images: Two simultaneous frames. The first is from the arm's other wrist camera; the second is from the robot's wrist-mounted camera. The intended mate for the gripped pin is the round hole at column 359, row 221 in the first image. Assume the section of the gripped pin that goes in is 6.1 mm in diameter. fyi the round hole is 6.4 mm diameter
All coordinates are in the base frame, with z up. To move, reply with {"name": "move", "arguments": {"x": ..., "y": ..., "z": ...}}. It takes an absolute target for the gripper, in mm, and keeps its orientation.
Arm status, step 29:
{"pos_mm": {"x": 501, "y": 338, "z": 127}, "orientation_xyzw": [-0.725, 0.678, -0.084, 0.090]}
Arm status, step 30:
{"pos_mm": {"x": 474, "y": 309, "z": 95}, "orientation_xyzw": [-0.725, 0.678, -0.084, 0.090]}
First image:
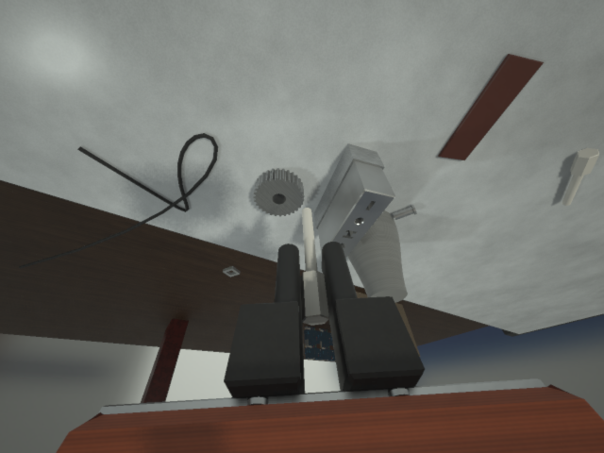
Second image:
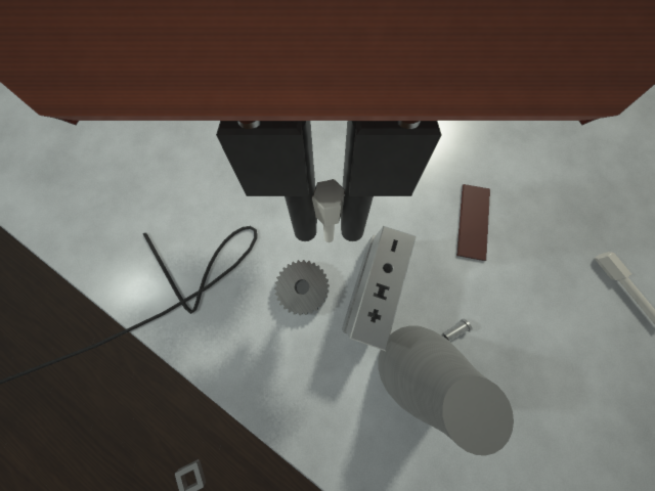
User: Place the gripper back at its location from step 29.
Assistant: {"name": "move", "arguments": {"x": 501, "y": 338, "z": 127}}
